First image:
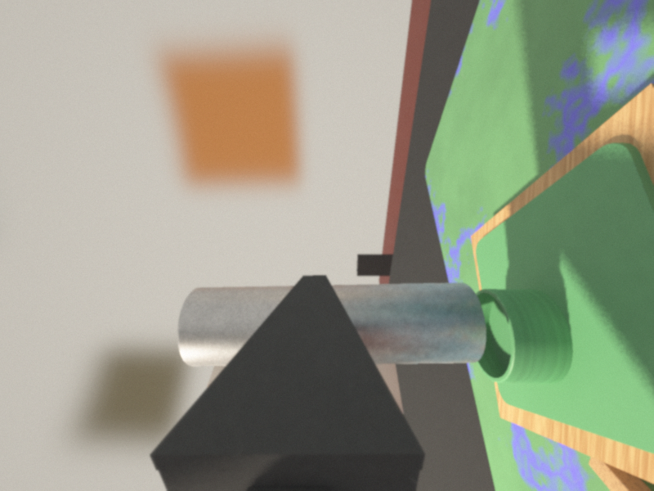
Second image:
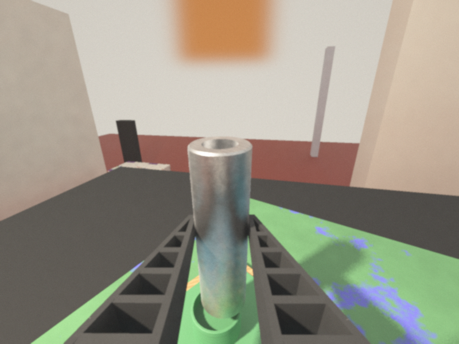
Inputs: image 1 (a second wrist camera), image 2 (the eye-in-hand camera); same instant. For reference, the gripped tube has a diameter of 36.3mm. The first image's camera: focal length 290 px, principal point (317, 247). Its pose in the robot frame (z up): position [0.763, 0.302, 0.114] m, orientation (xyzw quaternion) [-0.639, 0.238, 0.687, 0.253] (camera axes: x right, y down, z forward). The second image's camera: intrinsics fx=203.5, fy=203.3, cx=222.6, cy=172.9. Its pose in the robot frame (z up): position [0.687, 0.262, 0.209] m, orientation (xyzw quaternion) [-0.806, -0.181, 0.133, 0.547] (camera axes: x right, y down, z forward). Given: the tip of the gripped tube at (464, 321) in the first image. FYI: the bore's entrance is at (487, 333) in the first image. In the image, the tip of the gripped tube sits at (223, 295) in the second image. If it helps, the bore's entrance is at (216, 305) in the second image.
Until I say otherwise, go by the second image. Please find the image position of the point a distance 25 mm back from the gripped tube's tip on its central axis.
(222, 273)
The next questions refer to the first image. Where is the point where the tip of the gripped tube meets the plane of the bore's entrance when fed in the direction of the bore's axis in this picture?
(488, 321)
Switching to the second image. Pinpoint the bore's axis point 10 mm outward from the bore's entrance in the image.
(215, 297)
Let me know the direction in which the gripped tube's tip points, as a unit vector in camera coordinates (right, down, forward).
[0.02, 0.91, 0.41]
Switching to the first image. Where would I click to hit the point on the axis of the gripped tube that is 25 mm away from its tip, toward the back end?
(411, 322)
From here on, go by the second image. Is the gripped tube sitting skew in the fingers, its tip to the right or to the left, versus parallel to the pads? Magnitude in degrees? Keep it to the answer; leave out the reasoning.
0.0°
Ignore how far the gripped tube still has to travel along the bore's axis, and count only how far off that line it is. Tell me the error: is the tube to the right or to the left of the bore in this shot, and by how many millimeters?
To the right, 6.1 millimeters
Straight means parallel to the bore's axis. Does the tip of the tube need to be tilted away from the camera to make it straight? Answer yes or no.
no
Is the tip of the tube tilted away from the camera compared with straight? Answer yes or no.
yes
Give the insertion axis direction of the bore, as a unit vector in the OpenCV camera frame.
[0.02, 0.93, 0.37]
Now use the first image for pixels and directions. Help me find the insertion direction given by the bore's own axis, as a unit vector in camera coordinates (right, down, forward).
[1.00, 0.00, -0.07]
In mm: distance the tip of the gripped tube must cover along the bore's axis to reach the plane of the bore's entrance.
10.8 mm
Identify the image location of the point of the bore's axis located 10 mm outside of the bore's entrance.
(465, 333)
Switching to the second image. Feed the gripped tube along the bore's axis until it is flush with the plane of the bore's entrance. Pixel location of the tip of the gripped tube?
(223, 304)
